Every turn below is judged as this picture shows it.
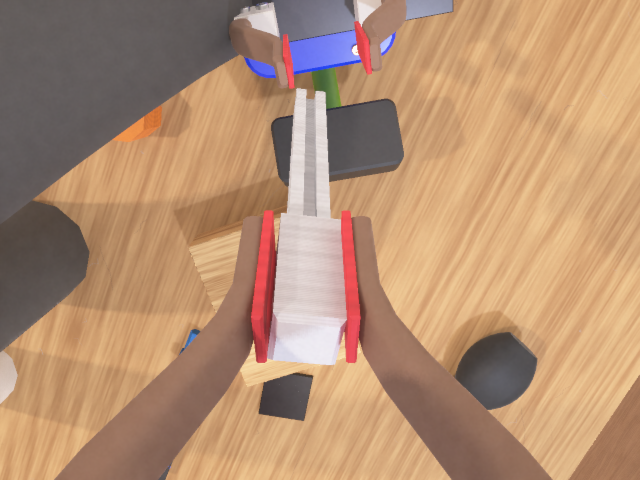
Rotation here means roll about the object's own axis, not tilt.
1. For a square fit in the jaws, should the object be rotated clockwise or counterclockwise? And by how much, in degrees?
Counterclockwise, 8.0 degrees

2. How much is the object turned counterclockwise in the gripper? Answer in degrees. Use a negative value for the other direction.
-8.0

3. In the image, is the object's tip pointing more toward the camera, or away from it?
Away
